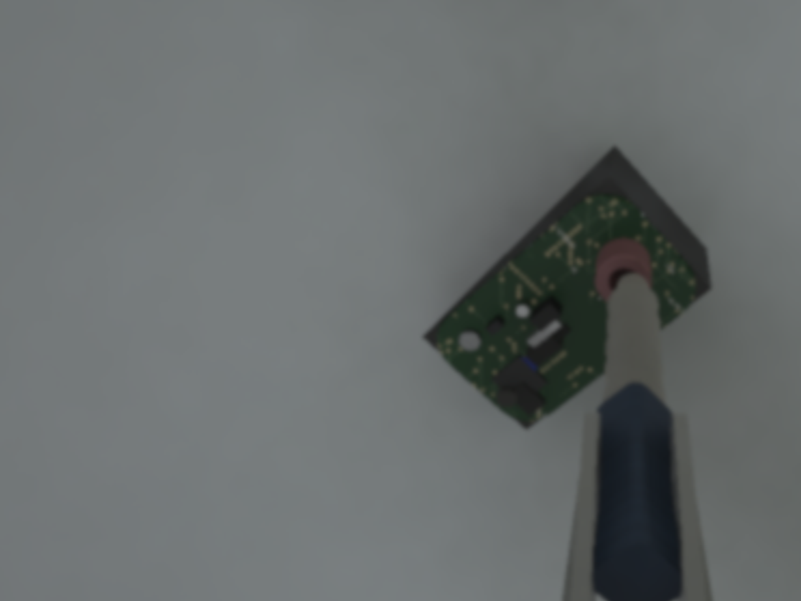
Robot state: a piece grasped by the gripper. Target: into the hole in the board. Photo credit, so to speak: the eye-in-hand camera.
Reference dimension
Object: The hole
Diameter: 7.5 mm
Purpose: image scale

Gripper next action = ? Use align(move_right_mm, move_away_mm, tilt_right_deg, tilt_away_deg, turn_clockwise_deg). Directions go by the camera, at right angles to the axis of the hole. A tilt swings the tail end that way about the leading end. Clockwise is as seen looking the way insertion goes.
align(-2.2, -0.1, 0, 0, 0)
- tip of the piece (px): [632, 286]
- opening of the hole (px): [623, 281]
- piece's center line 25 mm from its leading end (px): [633, 336]
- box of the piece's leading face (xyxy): [617, 273, 647, 300]
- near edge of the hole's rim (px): [623, 267]
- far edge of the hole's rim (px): [623, 295]
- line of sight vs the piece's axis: 25°
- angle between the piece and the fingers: 11°
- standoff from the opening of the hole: 2.7 mm
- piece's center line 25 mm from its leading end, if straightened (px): [633, 336]
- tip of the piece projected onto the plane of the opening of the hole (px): [632, 282]
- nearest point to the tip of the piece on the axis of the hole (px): [623, 286]
